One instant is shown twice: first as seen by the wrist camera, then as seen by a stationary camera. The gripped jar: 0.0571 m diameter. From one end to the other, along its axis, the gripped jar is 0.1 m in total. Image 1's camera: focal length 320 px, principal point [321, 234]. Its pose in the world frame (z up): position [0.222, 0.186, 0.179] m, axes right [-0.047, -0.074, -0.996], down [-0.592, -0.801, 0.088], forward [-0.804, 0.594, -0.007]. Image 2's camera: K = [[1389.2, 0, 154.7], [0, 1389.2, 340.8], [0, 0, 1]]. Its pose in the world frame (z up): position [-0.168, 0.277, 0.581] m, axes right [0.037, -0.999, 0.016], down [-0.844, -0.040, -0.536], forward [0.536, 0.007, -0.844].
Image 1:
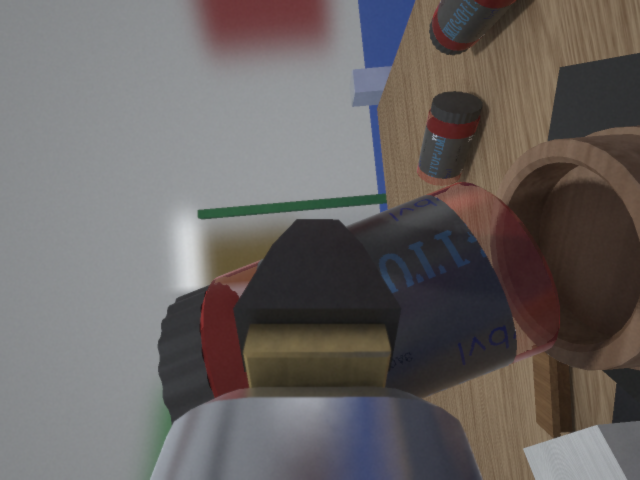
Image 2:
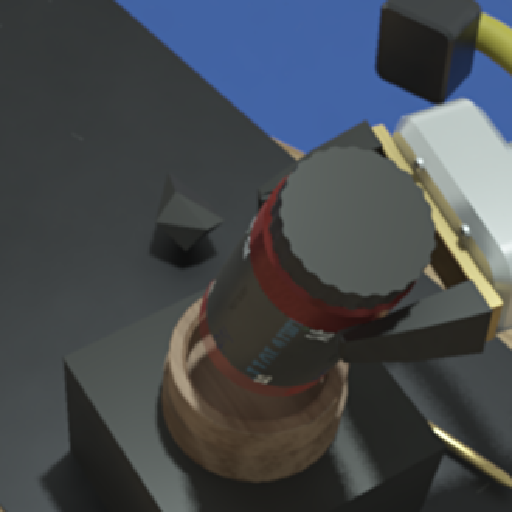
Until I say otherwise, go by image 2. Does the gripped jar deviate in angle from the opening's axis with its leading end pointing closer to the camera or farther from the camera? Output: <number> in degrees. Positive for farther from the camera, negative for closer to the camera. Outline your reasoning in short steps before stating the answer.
Leading end at [267, 328]
50 mm back along its center line: [309, 279]
If it were straight, that would be at [279, 253]
The difference has a component of 17.4 px closer to the camera
At about 2.25 px/mm, that's 17.4 / 2.25 = 7.7 mm
Its rear end leans asin(7.7 / 50) = 9° that way, so its leading end points farther from the camera
So: 9
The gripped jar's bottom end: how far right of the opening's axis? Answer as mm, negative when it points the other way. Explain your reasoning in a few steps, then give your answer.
Leading end at [267, 328], opening at [258, 355]
Gap along the axis ≈ 19.2 mm
Pushed straight in, it lands at [263, 354]
Its miss has a component of 5.0 px right
Scale that way ≈ 2.48 px/mm
Offset = 5.0 / 2.48 = 2.0 mm
So: 2.0
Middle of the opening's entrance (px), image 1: [547, 252]
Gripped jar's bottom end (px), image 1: [493, 262]
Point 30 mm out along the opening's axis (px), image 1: [458, 260]
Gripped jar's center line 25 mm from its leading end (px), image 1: [422, 290]
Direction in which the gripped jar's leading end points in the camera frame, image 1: [0.93, -0.37, -0.01]
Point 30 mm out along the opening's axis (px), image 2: [264, 314]
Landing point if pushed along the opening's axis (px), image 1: [552, 256]
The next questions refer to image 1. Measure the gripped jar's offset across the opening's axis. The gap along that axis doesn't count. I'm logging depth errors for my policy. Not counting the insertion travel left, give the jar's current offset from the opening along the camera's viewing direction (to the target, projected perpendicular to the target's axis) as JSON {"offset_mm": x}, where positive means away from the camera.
{"offset_mm": -1.6}
